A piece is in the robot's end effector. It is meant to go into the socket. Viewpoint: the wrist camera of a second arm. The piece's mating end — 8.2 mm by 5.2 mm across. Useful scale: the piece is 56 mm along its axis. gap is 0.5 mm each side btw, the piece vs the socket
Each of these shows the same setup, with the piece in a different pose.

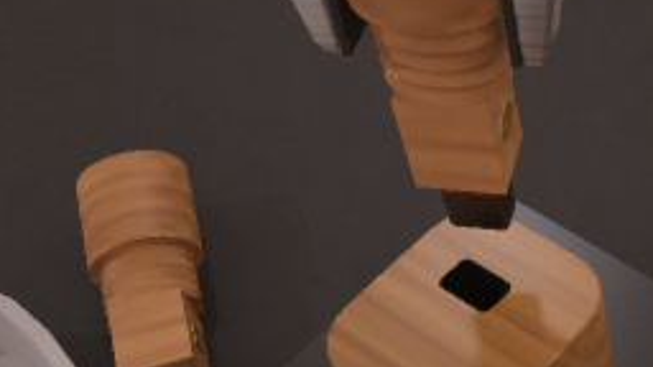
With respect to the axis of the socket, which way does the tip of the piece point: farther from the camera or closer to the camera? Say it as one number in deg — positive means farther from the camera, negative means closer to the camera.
0
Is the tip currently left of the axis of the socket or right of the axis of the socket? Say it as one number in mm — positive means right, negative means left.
3.5

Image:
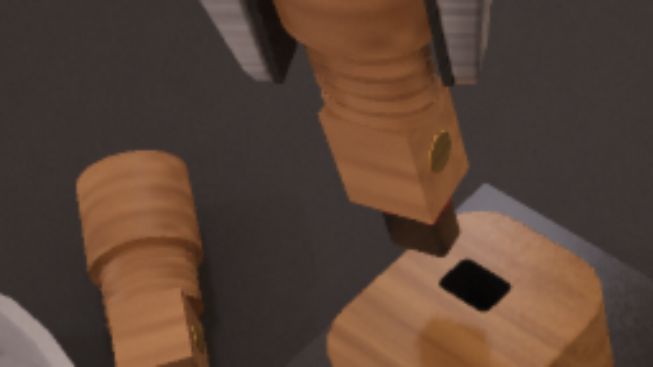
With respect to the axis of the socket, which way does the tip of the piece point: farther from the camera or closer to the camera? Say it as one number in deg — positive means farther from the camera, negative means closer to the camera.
0
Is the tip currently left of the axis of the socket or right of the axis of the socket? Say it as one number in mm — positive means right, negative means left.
-4.3

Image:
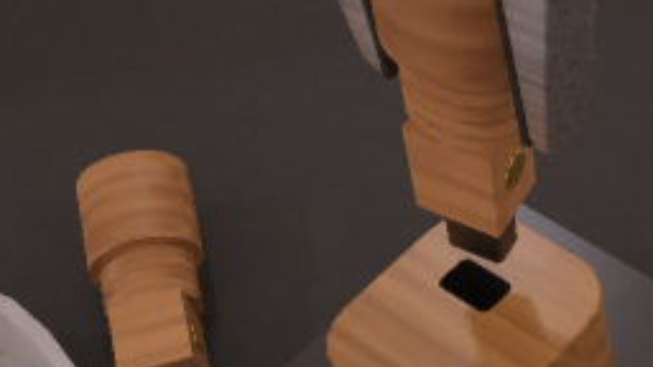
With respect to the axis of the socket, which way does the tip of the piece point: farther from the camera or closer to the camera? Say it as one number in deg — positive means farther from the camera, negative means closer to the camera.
5
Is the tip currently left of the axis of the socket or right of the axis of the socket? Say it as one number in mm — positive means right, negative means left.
2.6

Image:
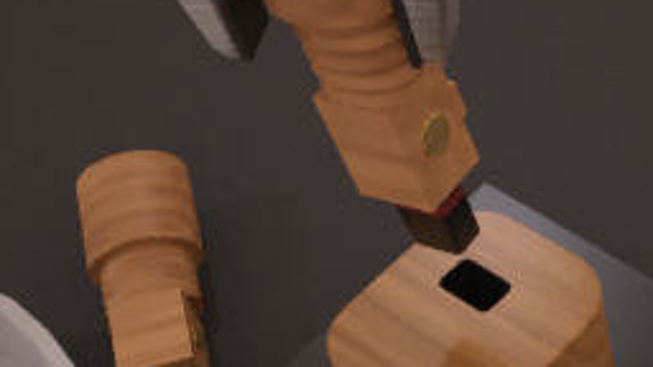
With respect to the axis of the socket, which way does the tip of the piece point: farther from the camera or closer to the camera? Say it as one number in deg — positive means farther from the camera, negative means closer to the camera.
-9
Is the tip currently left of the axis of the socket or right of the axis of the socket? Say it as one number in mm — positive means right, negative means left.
-1.7

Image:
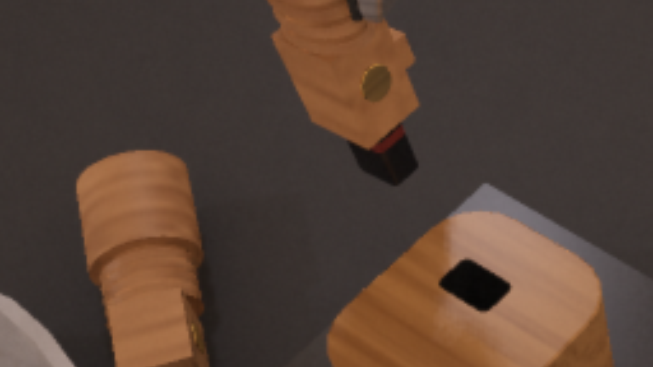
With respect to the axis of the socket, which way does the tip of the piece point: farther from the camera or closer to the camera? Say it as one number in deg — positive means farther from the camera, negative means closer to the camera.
-5
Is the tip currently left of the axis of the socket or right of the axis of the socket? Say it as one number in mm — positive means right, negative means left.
-6.5

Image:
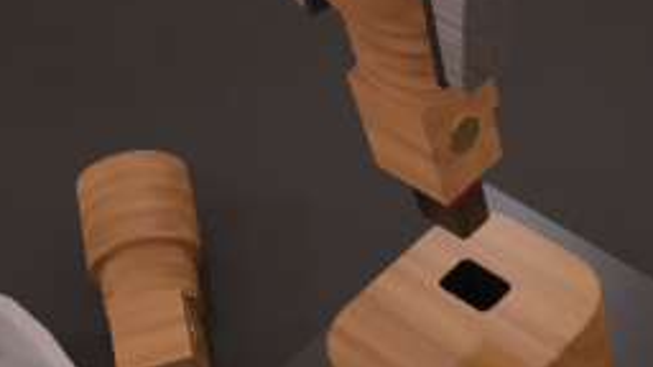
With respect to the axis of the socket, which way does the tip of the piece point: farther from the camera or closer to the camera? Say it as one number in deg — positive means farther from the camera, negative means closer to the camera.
0
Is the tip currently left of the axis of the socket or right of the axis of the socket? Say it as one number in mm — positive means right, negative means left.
0.0

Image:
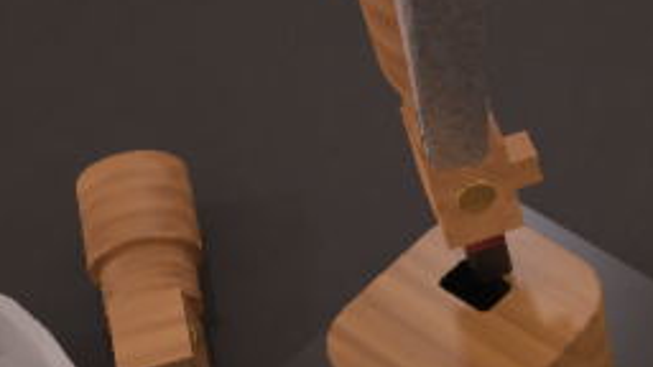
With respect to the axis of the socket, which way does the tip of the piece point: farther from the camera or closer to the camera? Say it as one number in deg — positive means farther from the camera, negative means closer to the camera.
0
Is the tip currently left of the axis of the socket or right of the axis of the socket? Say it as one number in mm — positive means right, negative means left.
2.6

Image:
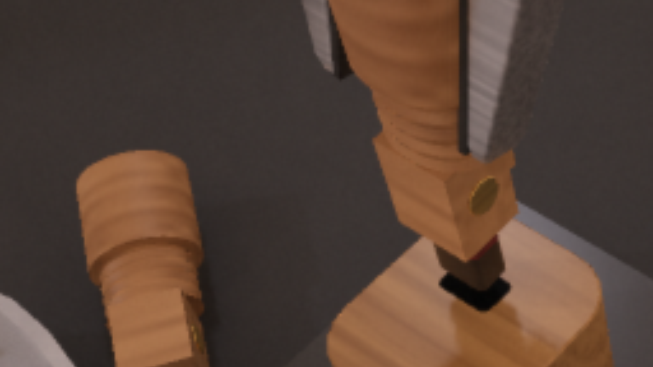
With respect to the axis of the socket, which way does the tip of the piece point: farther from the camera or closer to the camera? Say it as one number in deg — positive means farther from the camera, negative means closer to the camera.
0
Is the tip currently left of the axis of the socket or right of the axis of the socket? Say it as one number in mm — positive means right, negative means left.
0.4
